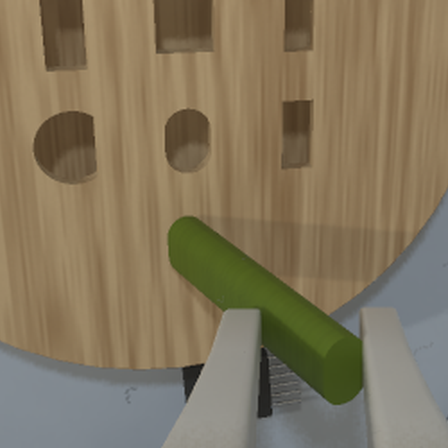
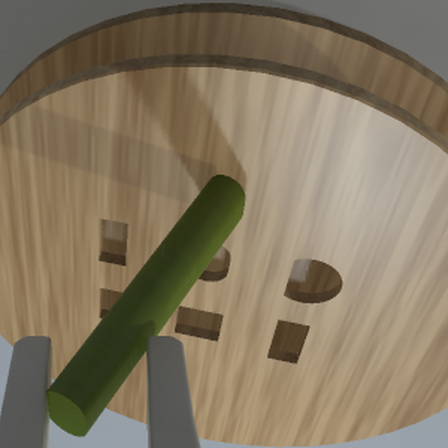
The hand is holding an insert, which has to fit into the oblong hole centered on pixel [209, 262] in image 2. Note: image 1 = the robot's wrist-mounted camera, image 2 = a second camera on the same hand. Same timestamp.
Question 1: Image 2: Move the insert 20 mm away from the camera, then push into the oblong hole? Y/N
No. Swing the insert's tail end 18° right and 2° toward the camera, pivoting on its tip. Then make that move, and slide it straight in.

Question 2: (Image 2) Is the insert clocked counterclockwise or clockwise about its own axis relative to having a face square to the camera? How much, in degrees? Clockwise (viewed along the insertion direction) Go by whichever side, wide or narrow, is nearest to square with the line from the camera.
Counterclockwise, 20°

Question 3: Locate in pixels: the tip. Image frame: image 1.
(186, 244)

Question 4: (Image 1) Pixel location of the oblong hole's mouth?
(188, 141)

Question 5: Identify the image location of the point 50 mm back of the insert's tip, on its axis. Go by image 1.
(330, 359)

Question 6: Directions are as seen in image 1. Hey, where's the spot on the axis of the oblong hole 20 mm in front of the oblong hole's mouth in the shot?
(204, 181)

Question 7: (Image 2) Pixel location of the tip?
(225, 199)

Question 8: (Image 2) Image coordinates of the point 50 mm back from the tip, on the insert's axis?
(79, 396)

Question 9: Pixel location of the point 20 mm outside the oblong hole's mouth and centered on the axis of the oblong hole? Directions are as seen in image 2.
(191, 338)

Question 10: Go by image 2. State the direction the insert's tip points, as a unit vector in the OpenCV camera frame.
[0.52, -0.70, 0.48]

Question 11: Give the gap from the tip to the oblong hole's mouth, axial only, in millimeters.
1 mm

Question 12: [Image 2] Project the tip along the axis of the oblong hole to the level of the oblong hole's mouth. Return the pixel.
(227, 194)

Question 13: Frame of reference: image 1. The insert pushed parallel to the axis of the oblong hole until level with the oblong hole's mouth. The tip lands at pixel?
(185, 241)

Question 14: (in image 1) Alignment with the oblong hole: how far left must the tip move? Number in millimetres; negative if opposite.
-7

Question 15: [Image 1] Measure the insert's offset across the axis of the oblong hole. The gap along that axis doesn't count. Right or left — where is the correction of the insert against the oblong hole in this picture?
Right
